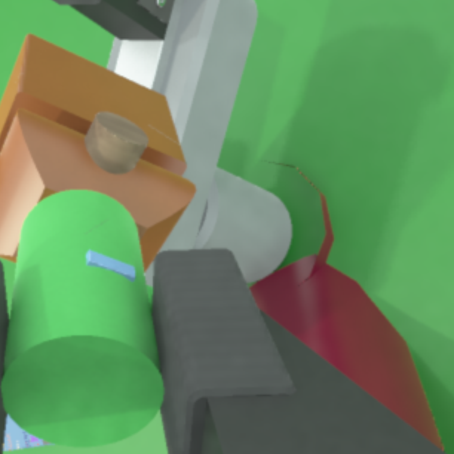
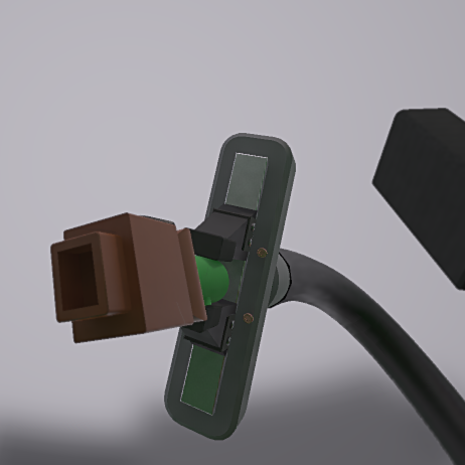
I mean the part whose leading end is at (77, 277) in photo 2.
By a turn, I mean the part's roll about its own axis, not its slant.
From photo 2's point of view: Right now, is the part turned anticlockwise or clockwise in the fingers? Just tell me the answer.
Anticlockwise

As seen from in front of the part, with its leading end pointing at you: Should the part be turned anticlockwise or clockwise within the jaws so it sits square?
Clockwise

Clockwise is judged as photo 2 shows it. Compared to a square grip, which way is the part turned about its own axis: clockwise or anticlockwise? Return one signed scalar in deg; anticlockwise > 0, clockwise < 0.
26
